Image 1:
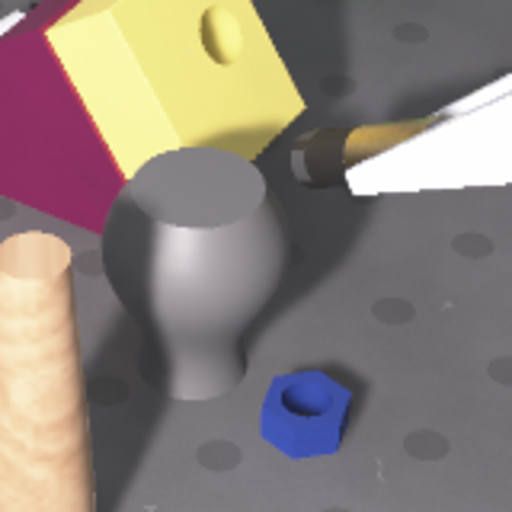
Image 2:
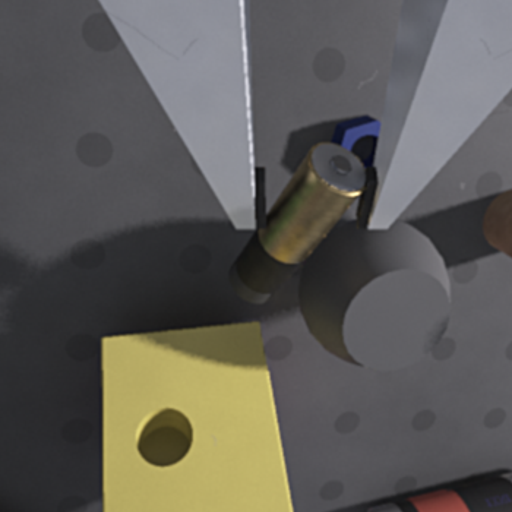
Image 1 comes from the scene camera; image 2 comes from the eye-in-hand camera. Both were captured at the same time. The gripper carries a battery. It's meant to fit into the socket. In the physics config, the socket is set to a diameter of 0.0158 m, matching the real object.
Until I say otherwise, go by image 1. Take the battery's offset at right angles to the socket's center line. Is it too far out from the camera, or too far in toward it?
Too far in toward the camera, 14.8 mm.

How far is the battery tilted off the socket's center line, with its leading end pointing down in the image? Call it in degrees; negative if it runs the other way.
-5

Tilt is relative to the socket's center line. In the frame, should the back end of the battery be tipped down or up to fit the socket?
up

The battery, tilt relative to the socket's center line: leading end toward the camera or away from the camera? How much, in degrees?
Away, 14°

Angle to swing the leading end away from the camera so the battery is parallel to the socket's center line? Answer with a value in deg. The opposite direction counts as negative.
-14

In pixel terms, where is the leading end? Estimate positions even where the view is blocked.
(313, 159)

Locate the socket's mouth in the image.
(220, 35)

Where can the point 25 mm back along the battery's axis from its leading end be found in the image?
(376, 153)

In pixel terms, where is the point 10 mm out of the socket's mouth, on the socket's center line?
(248, 26)

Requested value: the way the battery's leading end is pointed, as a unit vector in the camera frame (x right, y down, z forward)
[-0.50, -0.05, 0.87]

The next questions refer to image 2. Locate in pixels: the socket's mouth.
(164, 436)

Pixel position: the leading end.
(253, 280)

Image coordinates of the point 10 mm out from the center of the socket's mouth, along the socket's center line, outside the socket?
(164, 426)

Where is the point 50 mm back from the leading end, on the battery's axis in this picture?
(339, 167)

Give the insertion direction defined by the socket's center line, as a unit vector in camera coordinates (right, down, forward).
[-0.14, 0.59, 0.79]

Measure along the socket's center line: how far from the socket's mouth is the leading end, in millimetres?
31.5 mm

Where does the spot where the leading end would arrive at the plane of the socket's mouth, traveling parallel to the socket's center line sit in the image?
(241, 328)

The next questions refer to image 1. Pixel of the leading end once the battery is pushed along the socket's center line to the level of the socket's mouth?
(220, 183)

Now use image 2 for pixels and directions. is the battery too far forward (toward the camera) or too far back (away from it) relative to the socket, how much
too far back, 35.0 mm

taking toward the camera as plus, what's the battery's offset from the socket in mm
-35.0 mm
